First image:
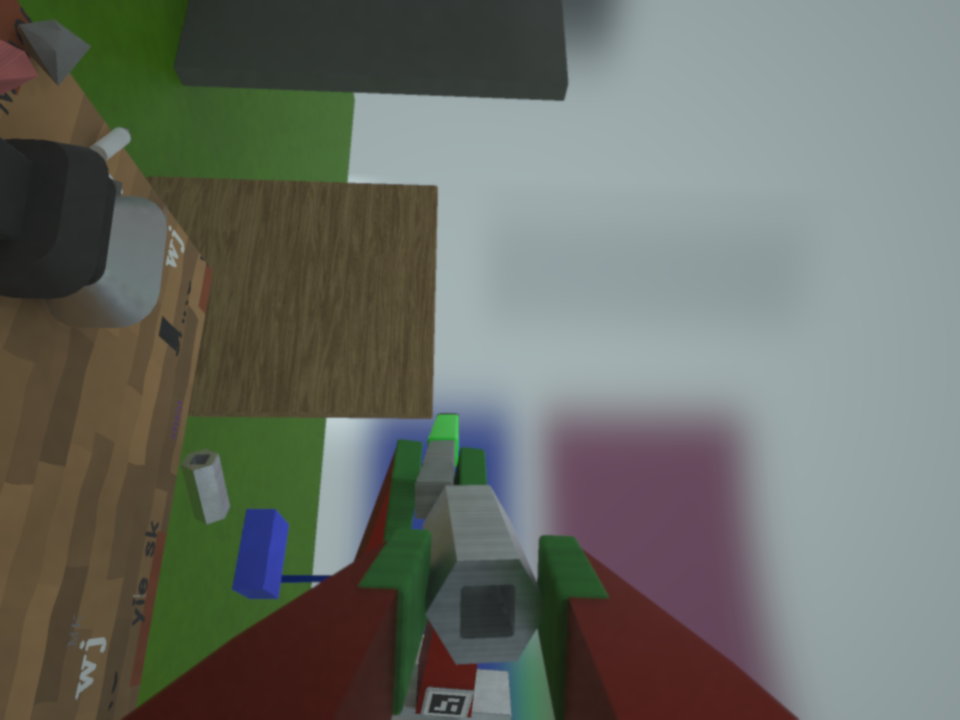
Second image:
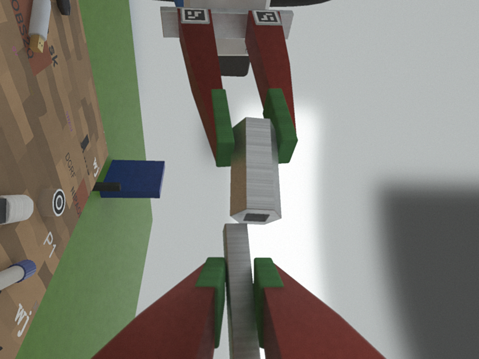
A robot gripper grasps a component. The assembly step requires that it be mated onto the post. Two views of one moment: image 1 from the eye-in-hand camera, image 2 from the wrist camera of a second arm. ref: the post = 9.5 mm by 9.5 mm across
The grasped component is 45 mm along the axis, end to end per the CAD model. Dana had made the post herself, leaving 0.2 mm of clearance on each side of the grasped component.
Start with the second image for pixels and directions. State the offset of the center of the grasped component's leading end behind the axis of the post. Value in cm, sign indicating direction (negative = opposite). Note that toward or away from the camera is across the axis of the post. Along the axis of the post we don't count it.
-0.32

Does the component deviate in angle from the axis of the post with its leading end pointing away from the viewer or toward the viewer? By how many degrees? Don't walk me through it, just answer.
4 degrees away

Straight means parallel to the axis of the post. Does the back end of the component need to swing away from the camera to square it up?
Yes

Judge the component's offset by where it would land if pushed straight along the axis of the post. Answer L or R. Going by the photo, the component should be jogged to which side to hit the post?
L

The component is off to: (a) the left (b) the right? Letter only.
b

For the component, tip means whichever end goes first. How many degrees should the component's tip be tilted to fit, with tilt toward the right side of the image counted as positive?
5°

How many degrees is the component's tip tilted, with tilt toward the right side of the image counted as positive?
-5°
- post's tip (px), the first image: [433, 500]
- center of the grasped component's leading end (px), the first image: [467, 522]
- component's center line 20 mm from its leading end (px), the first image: [474, 554]
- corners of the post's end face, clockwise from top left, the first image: [414, 482], [451, 481], [452, 518], [415, 519]
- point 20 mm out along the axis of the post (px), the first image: [429, 522]
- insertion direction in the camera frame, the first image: [-0.03, -0.01, 1.00]
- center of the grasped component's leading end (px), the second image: [256, 217]
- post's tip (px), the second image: [234, 227]
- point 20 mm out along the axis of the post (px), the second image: [231, 186]
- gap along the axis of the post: 0.22 cm
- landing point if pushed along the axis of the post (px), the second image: [256, 222]
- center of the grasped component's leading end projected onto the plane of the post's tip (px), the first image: [467, 519]

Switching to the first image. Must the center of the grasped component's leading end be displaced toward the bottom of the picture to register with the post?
no

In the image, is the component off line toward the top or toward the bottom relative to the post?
Toward the bottom
